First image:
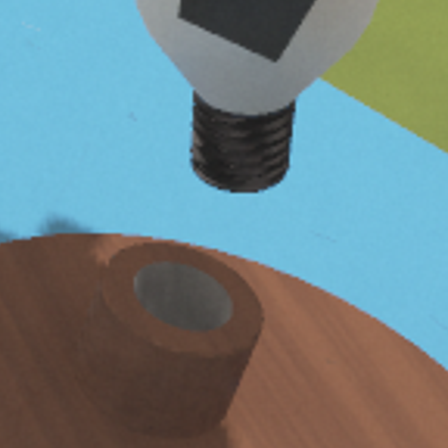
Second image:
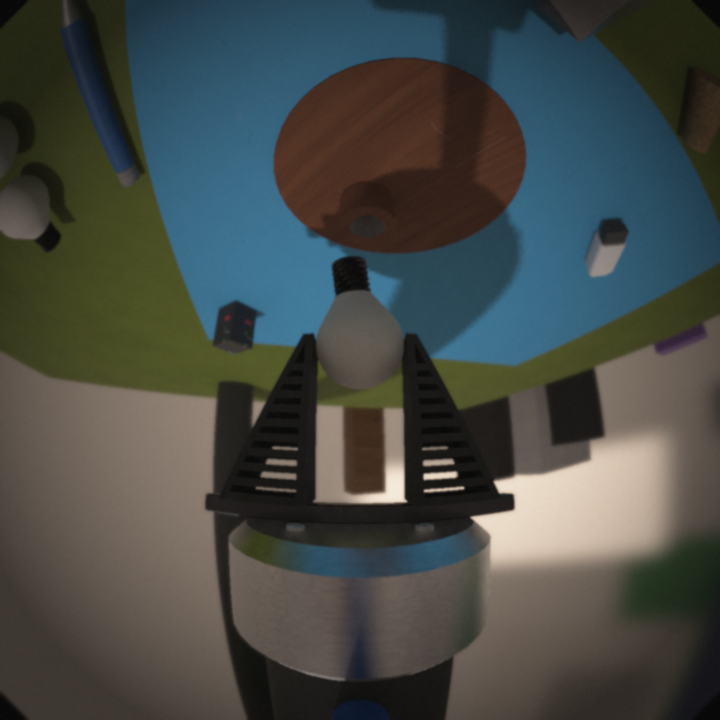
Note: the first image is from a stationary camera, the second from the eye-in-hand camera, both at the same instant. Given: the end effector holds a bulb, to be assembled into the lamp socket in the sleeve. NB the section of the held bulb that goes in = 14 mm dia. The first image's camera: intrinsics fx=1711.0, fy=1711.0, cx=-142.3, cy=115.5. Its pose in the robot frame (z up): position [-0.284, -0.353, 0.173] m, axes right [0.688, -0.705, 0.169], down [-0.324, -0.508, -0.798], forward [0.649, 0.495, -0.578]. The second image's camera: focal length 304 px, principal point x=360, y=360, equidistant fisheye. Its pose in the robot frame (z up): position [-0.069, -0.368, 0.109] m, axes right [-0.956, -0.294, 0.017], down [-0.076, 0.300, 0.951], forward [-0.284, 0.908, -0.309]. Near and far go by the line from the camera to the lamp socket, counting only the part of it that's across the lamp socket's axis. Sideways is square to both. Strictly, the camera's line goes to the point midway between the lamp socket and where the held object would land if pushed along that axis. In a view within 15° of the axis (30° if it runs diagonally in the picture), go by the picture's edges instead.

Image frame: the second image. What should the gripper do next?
Swing the bulb's rear end 7 deg left and 12 deg toward the camera, pivoting on its leading end. Shift the bulb 8 mm right. Then slide it straight in.
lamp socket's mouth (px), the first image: x=182, y=295
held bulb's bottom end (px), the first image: x=238, y=165
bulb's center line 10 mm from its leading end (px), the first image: x=243, y=107
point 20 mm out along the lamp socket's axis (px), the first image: x=223, y=187
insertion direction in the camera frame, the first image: [-0.17, 0.80, 0.58]
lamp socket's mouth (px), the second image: x=367, y=227
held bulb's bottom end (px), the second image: x=348, y=263
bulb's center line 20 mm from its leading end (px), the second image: x=355, y=312
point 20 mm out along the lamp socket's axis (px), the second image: x=369, y=264
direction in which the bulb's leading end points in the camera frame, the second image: [-0.13, -0.99, 0.11]
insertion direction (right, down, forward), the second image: [-0.02, -0.95, 0.31]
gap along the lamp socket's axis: 19 mm
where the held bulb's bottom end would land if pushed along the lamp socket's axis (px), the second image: x=348, y=227
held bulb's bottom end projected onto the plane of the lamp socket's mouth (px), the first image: x=199, y=267

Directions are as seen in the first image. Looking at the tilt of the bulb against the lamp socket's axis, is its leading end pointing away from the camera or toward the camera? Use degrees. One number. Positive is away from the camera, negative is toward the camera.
6

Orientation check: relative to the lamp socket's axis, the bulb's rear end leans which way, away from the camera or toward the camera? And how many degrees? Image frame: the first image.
6 deg toward
